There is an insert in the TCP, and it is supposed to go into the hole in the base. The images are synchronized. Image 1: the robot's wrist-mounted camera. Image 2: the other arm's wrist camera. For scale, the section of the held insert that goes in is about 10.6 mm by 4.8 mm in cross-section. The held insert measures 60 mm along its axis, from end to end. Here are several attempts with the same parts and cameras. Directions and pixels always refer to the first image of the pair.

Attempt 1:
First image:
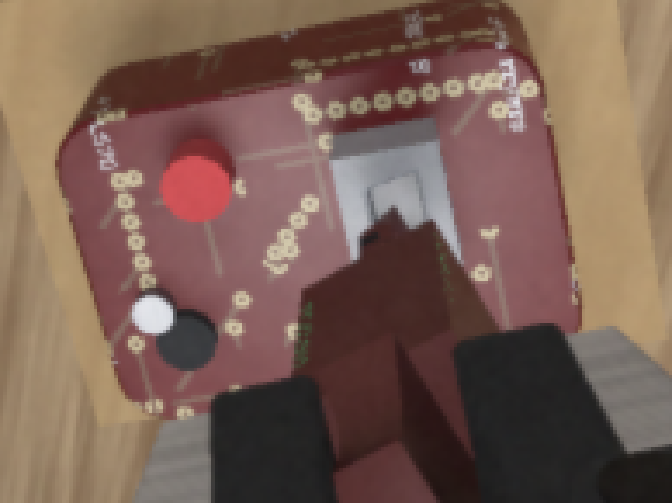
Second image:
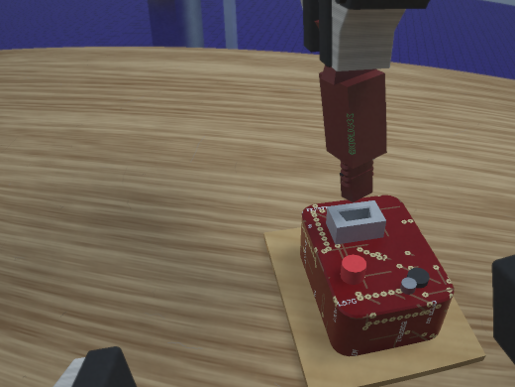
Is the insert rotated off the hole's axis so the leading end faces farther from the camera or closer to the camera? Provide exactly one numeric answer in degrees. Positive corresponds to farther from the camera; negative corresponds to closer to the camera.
7
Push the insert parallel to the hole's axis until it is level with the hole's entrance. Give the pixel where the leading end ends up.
(398, 224)

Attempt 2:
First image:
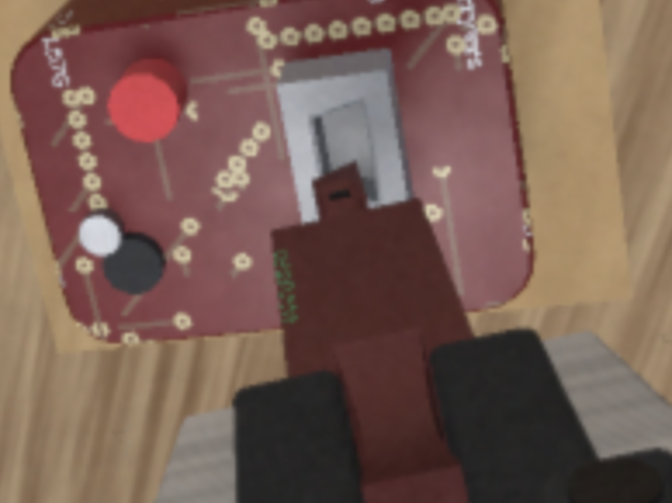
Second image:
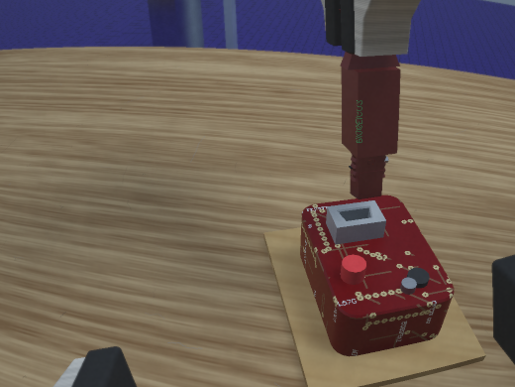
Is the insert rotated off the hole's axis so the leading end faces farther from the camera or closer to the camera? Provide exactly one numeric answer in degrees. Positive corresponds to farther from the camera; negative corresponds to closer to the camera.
4
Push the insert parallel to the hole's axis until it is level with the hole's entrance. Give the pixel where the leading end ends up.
(348, 182)

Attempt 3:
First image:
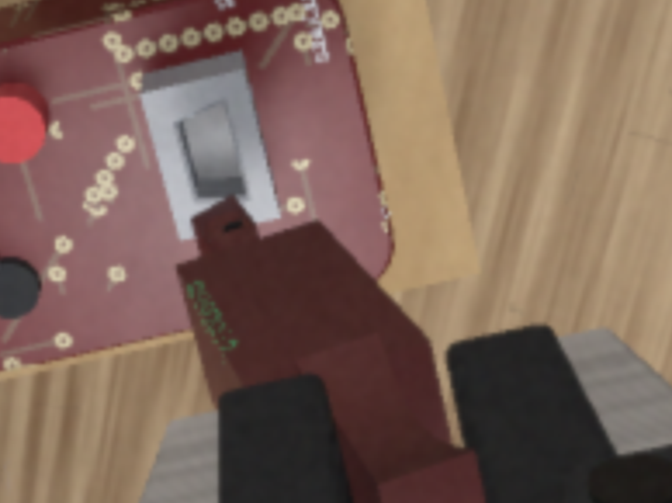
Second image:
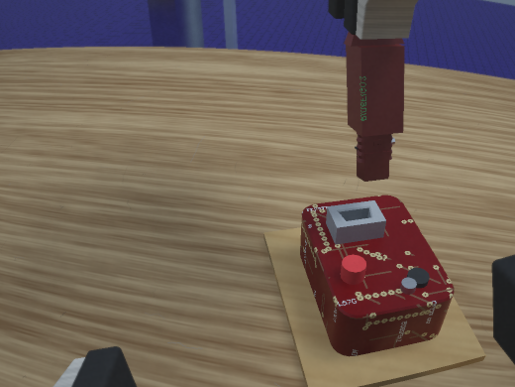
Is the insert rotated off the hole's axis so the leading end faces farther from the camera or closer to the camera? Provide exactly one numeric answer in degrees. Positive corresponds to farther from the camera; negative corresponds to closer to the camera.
3
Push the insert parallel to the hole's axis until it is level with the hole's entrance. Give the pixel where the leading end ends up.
(220, 195)

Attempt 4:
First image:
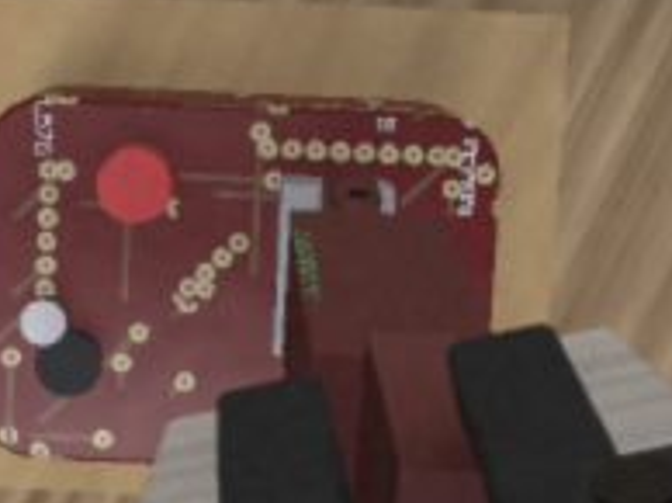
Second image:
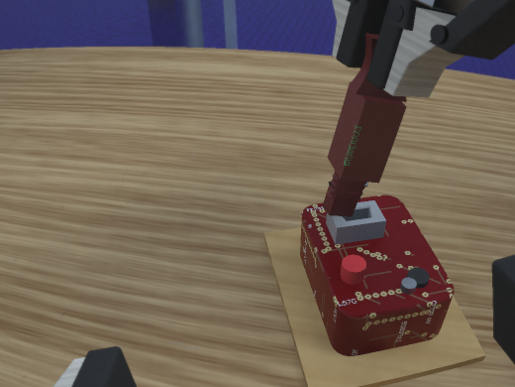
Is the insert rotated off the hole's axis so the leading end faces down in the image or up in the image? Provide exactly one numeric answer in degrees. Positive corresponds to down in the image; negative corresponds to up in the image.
-13
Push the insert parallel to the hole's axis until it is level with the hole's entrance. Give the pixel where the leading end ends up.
(341, 209)

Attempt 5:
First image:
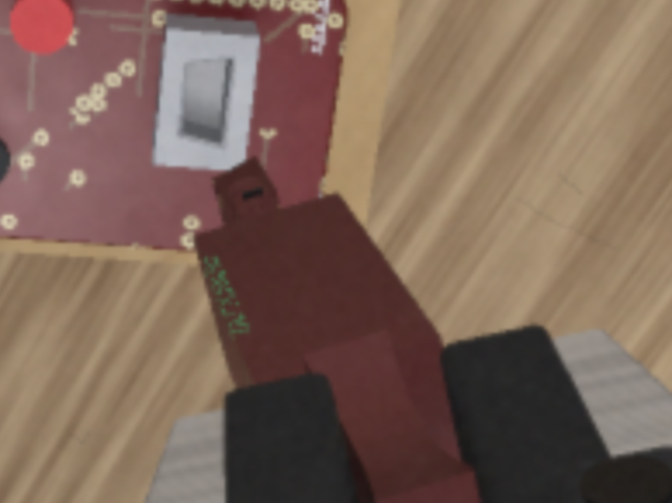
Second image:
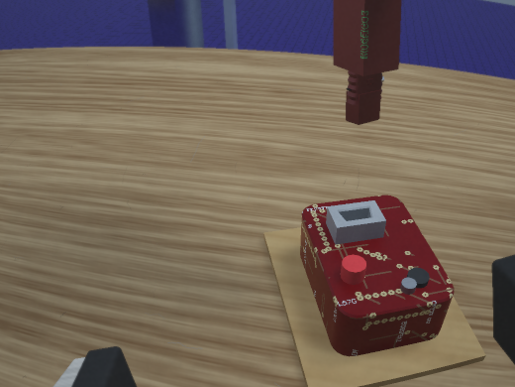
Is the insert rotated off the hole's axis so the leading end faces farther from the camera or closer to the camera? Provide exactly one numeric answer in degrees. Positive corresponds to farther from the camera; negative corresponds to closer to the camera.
-2
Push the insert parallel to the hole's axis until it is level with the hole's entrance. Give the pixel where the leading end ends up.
(218, 99)

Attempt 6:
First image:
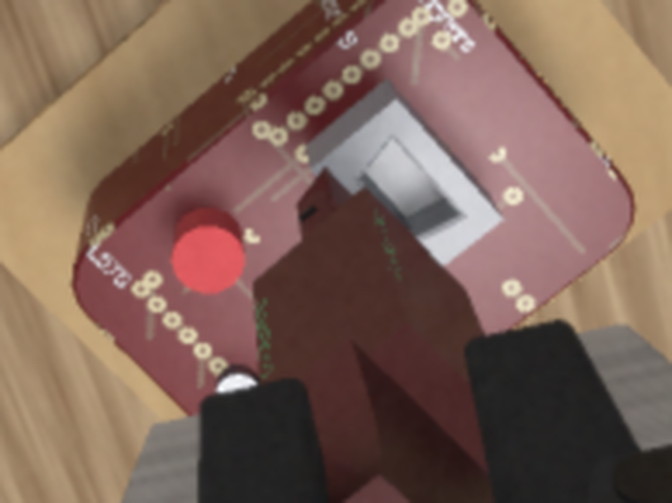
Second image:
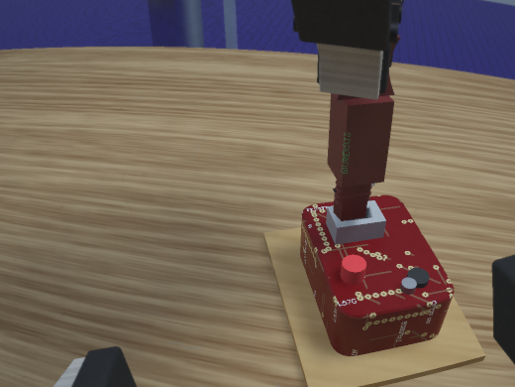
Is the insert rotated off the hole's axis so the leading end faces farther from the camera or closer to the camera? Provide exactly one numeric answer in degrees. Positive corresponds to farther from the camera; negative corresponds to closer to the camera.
0
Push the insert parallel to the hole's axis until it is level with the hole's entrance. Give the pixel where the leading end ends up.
(337, 198)
